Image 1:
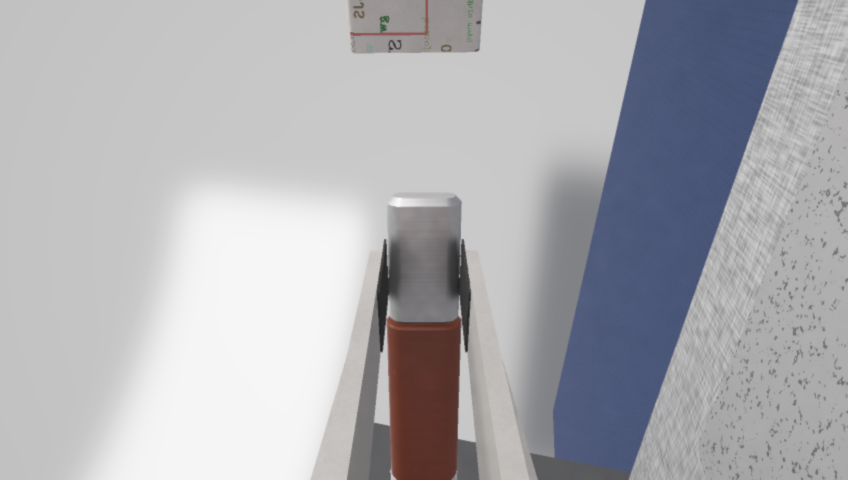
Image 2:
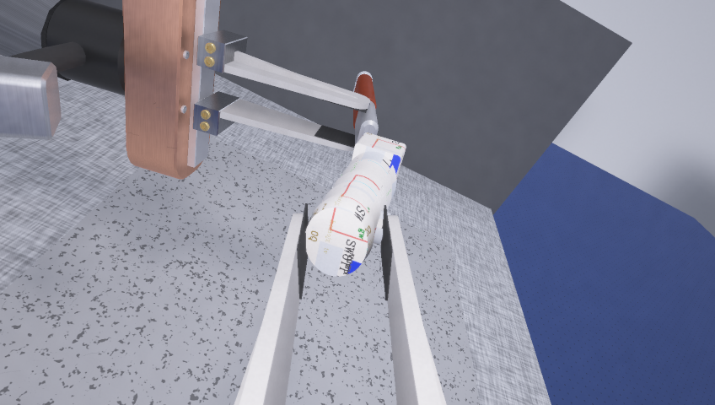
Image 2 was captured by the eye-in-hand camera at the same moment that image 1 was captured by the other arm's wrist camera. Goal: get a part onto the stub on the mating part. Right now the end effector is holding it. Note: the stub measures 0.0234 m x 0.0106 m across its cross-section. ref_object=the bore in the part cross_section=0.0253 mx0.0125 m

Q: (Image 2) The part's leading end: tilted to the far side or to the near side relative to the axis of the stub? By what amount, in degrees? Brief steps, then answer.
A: Leading end at [377, 169]
50 mm back along its center line: [351, 214]
If it were straight, that would be at [383, 223]
The difference has a component of 9.9 px to the near side
At about 2.09 px/mm, that's 9.9 / 2.09 = 4.7 mm
Its rear end leans asin(4.7 / 50) = 5° that way, so its leading end points to the far side
So: 5 deg to the far side
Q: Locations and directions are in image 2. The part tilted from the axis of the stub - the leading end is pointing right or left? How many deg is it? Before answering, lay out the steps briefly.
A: Leading end at [377, 169]
50 mm back along its center line: [351, 214]
If it were straight, that would be at [383, 223]
The difference has a component of 30.7 px left
At about 2.48 px/mm, that's 30.7 / 2.48 = 12.4 mm
Its rear end leans asin(12.4 / 50) = 14° that way, so its leading end points right
So: 14 deg right
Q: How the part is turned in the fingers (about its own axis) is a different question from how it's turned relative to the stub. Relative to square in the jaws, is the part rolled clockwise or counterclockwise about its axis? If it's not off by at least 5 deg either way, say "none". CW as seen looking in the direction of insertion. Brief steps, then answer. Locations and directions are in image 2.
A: Across its leading end, its midline runs from [356, 162] to [397, 175]
Square in the fingers, that would run from [356, 166] to [398, 172]
So it's rolled about 11° clockwise
So: clockwise
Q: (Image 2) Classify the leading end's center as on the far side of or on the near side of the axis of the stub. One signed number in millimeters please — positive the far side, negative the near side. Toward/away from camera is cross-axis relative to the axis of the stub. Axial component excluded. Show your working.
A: Image 2: leading end at [377, 169], stub at [366, 139]
Image 1: leading end at [414, 41], stub at [423, 195]
Let g be the gap along the axis, d the offset away from image 2's camera, and s the offset to the right in image 2
s ≈ 4.1 mm
In image 2 it looks 15.2 mm out along the axis: 0.37 g + 0.93 d - 0.02 s = 15.2
In image 1 it looks 43.2 mm out along the axis: 0.96 g + 0.1 d + 0.26 s = 43.2
Solving: g = 44.0 mm, d = -1.1 mm
So: -1.1
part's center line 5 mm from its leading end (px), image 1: [414, 23]
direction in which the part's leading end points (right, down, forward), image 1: [0.00, 0.80, 0.60]
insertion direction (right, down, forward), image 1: [0.00, 0.93, 0.36]
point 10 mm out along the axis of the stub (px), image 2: [367, 146]
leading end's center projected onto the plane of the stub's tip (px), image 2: [373, 137]
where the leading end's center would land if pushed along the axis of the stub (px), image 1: [415, 192]
